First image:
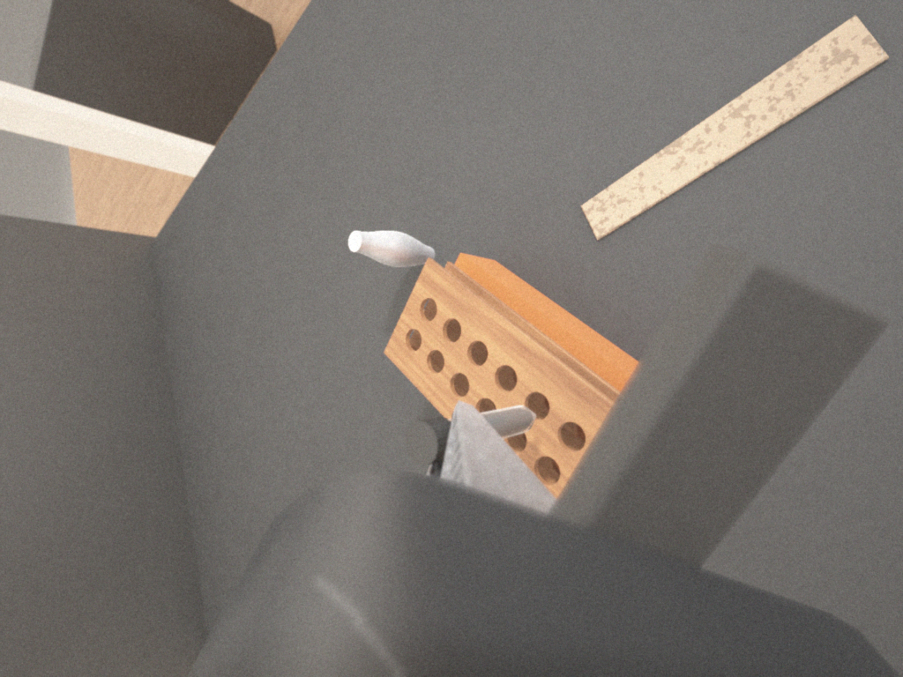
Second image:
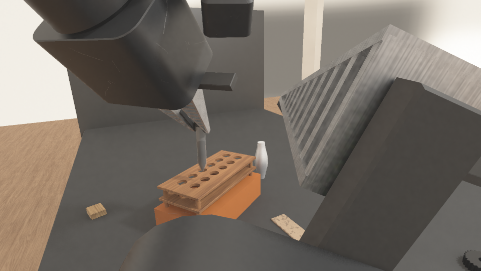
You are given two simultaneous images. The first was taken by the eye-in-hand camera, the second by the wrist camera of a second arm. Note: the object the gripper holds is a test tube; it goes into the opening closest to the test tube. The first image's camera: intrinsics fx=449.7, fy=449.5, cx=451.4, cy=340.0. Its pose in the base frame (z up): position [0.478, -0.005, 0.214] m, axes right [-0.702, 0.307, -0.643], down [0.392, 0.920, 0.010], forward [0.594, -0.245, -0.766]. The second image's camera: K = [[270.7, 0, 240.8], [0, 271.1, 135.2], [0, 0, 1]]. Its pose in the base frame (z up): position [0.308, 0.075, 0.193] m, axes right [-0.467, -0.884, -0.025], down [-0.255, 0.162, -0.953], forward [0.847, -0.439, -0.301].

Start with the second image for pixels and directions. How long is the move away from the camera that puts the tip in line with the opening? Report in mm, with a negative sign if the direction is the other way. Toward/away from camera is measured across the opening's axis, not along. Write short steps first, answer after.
The second image: tip at x=202, y=170, opening at x=205, y=179
The first image: tip at x=533, y=416, opening at x=536, y=406
Let g be the gap along the axis, d the offset away from the second image's camera, and s the offset to the right in the second image
s ≈ -2.0 mm
In the second image it looks 9.0 mm out along the axis: 0.9 g + 0.44 d = 9.0
In the first image it looks 2.1 mm out along the axis: 0.51 g + 0.84 d - 0.19 s = 2.1
Solving: g = 12.8 mm, d = -5.7 mm
So: +5.7

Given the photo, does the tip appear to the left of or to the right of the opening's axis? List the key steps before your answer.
Tip at x=202, y=170, opening at x=205, y=179
Gap along the axis ≈ 12.9 mm
Pushed straight in, it lands at x=203, y=181
Its miss has a component of 1.8 px to the left
Scale that way ≈ 0.92 px/mm
Offset = 1.8 / 0.92 = 2.0 mm
So: Left
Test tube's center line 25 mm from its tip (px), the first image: x=494, y=425
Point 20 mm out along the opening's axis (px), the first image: x=509, y=412
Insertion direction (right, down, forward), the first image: [0.64, -0.01, 0.77]
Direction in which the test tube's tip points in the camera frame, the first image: [0.64, 0.01, 0.77]
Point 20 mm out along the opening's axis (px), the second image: x=203, y=162
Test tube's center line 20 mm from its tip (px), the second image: x=201, y=153
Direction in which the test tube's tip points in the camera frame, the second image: [0.00, 0.95, 0.31]
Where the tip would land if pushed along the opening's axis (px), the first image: x=550, y=411

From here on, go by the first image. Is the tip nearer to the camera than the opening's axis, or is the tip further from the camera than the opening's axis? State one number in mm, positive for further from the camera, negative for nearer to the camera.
-5.1

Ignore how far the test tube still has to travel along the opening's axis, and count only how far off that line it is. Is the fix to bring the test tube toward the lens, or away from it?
Away from the lens, 5.1 mm.
